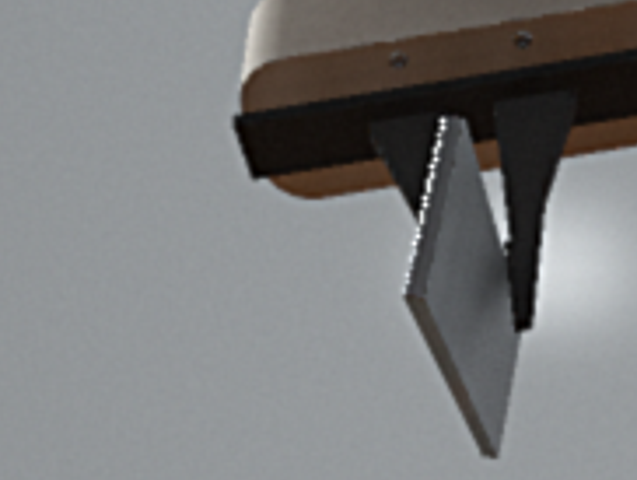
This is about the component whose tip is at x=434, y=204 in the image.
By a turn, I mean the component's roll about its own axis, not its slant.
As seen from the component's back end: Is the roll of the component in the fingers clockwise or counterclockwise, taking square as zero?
Counterclockwise
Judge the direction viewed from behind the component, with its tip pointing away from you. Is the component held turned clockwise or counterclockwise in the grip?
Counterclockwise
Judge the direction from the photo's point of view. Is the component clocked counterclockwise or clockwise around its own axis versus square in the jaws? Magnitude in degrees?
17.6° clockwise
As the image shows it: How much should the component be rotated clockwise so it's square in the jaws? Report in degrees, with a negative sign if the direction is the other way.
-17.6
